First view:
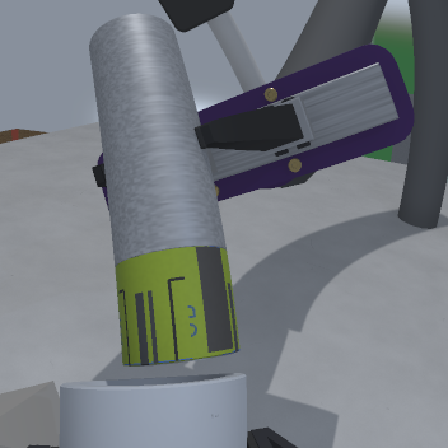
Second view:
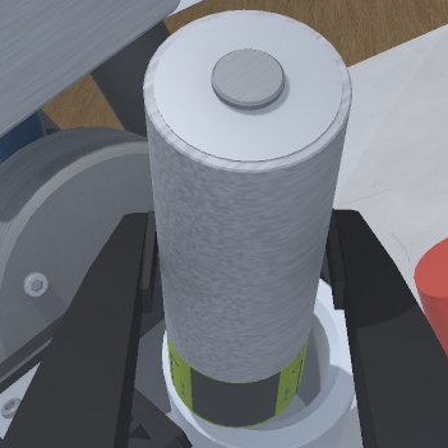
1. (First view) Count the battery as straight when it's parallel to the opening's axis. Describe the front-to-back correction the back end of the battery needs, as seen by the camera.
Leaning away from the camera
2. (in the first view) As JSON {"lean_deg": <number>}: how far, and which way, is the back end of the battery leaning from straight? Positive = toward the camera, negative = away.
{"lean_deg": 2}
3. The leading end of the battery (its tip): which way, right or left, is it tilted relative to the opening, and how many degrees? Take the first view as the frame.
Right, 3°
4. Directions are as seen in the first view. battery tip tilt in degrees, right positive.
3
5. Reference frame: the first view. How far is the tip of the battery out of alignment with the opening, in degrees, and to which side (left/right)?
3 degrees, right
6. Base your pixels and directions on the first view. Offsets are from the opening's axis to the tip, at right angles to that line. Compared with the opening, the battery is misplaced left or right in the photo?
Right
